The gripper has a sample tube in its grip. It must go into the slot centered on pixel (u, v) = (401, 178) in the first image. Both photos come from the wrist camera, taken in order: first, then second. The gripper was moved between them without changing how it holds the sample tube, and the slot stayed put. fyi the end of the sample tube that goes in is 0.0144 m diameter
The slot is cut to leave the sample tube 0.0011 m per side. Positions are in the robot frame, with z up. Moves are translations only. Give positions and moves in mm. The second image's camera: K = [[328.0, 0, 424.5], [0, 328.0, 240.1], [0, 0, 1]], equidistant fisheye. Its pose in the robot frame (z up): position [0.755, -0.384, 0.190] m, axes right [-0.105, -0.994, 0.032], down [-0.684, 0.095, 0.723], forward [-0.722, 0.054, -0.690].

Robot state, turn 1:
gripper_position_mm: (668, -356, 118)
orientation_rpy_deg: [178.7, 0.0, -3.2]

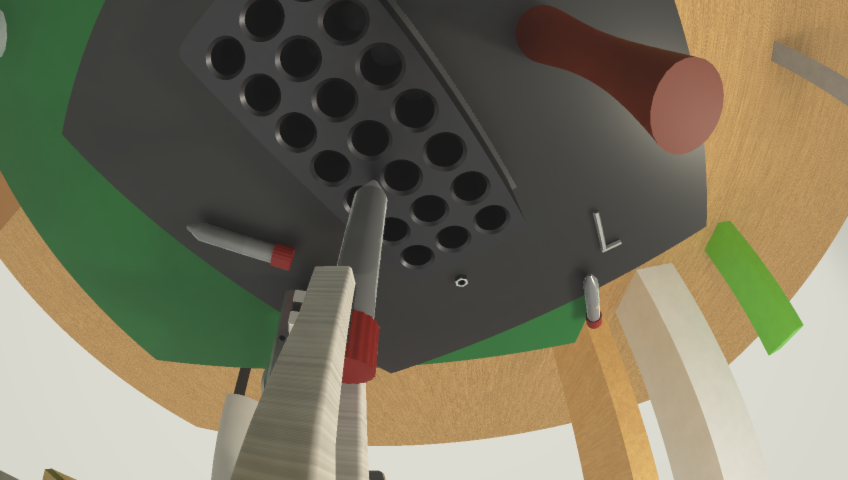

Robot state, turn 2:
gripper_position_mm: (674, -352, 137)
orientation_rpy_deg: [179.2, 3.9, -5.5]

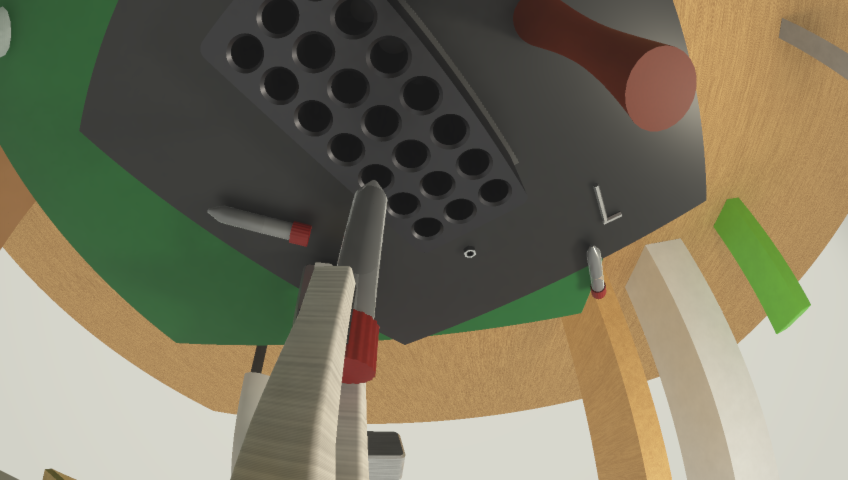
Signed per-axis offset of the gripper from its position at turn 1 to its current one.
(6, 4, 19)
